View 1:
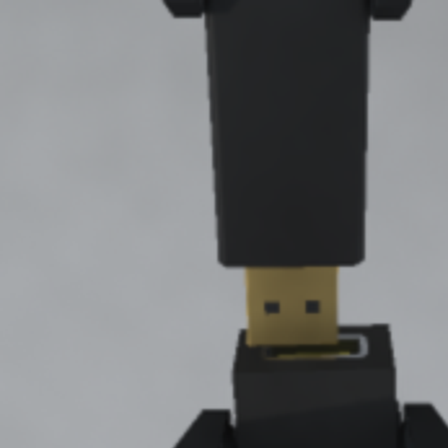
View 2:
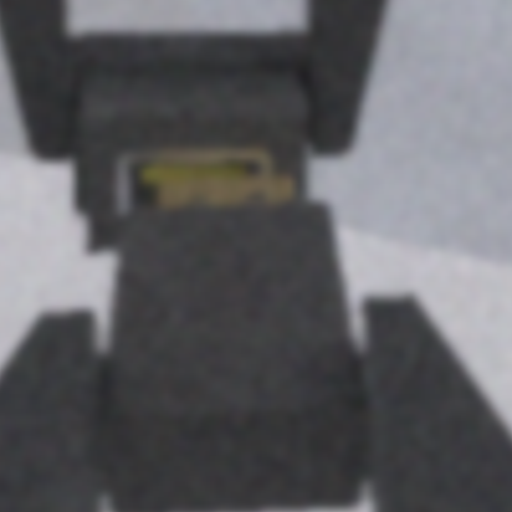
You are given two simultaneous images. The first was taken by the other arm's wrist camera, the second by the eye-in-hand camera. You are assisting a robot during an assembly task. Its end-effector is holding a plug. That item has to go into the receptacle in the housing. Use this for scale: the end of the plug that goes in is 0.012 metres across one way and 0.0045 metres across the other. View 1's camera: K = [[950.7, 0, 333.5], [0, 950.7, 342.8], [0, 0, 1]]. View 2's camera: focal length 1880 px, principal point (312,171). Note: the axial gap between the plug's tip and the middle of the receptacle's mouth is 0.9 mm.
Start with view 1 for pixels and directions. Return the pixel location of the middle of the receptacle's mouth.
(314,347)
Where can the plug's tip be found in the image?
(292,338)
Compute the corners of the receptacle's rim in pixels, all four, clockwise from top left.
(268,340), (360,337), (361,354), (266,357)
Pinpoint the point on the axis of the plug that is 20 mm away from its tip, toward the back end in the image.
(290,196)
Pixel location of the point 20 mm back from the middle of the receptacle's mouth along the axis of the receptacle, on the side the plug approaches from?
(307,204)
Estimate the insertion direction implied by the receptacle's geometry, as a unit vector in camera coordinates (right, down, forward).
[0.03, 0.90, 0.44]
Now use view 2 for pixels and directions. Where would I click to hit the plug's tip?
(226,200)
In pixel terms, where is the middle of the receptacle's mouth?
(195,185)
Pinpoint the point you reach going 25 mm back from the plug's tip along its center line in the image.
(230,304)
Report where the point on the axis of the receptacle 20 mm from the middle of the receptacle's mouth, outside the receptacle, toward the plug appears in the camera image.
(202,269)
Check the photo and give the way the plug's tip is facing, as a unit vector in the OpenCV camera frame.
[-0.05, -0.32, 0.95]
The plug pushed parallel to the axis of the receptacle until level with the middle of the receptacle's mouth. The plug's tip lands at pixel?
(226,197)
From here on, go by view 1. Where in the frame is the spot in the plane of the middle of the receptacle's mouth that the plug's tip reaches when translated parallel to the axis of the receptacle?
(293,344)
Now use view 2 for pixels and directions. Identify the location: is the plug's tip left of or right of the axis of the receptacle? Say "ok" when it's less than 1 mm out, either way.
right
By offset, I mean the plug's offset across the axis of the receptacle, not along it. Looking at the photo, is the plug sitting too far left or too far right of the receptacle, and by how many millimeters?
Too far right, 2.7 mm
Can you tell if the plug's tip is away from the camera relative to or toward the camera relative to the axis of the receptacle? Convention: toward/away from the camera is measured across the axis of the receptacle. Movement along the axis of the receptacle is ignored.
away
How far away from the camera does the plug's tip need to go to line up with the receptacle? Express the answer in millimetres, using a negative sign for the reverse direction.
-1.5
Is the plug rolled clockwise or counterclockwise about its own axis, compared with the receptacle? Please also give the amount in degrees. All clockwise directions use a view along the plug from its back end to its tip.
counterclockwise, 2°
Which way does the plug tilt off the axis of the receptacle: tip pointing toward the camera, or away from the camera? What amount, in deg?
away, 2°
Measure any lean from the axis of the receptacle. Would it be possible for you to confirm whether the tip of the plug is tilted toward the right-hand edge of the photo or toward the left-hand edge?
It is tilted toward the right-hand edge.
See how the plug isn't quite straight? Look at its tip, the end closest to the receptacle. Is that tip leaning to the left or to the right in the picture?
Right
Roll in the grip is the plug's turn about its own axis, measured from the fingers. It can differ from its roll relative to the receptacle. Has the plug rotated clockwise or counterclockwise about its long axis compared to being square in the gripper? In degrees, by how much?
0°
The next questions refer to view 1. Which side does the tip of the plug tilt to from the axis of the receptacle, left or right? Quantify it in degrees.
left, 2°
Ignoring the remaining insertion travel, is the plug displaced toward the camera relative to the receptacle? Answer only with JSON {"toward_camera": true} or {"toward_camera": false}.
{"toward_camera": false}
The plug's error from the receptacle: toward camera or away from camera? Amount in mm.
Away from camera, 1.3 mm.
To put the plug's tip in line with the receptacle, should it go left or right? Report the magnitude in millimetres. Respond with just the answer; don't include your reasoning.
right, 2.8 mm
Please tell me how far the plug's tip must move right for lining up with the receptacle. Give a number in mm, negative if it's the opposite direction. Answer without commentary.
2.8
